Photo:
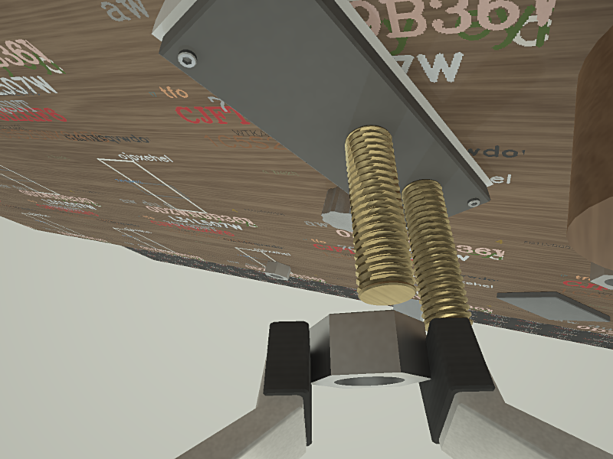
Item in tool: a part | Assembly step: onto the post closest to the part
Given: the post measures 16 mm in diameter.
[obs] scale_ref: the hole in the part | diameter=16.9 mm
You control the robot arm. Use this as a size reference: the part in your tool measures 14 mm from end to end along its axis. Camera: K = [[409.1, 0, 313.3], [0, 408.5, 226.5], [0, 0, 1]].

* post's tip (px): (387, 295)
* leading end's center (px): (364, 325)
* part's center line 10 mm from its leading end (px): (368, 365)
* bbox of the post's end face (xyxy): [360, 285, 415, 305]
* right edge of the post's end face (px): (415, 293)
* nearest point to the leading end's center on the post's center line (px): (390, 324)
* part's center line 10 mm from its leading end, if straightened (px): (368, 365)
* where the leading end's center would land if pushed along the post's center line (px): (362, 296)

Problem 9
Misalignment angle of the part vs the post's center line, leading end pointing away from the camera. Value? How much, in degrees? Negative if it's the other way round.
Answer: -4

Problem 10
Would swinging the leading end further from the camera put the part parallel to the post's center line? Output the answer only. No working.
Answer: yes

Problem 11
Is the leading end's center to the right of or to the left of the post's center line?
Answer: left

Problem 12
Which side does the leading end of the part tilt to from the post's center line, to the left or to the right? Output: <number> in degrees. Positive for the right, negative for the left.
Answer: 1
